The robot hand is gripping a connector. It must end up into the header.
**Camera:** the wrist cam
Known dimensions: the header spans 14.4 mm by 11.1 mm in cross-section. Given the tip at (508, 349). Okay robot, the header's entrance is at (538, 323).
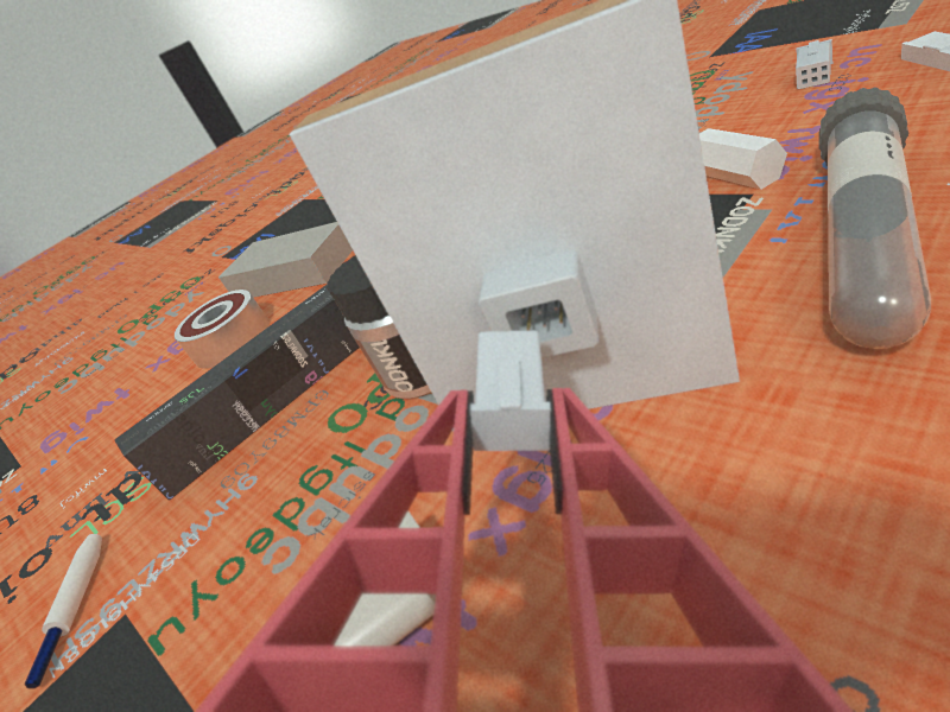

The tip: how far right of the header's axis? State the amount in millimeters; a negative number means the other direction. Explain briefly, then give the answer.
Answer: Tip at (508, 349), header at (538, 323)
Gap along the axis ≈ 8.1 mm
Pushed straight in, it lands at (511, 329)
Its miss has a component of 26.5 px left
Scale that way ≈ 4.05 px/mm
Offset = 26.5 / 4.05 = 6.5 mm
Final answer: -6.5
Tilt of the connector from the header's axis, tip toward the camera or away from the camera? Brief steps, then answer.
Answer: Tip at (508, 349)
20 mm back along its center line: (510, 404)
If it were straight, that would be at (501, 407)
The difference has a component of 2.9 px toward the camera
At about 3.38 px/mm, that's 2.9 / 3.38 = 0.9 mm
Its tail end leans asin(0.9 / 20) = 3° that way, so its tip points away from the camera
Final answer: Away
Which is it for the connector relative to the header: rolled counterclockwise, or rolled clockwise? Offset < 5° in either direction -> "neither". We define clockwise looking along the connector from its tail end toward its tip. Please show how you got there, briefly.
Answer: Across its tip, its midline runs from (479, 350) to (538, 348)
Matched to the header, that would run from (481, 357) to (537, 341)
So it's rolled about 18° clockwise
Final answer: Clockwise
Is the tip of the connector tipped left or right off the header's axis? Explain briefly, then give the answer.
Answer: Tip at (508, 349)
20 mm back along its center line: (510, 404)
If it were straight, that would be at (501, 407)
The difference has a component of 8.9 px right
At about 4.68 px/mm, that's 8.9 / 4.68 = 1.9 mm
Its tail end leans asin(1.9 / 20) = 5° that way, so its tip points left
Final answer: Left
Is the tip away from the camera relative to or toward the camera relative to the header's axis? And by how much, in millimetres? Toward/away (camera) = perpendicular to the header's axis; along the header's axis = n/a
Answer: Away, 2.6 mm
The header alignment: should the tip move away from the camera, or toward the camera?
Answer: Toward
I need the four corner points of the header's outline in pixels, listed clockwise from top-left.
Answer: (503, 312), (560, 298), (573, 334), (518, 346)
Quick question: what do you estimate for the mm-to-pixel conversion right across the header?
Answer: 4.1
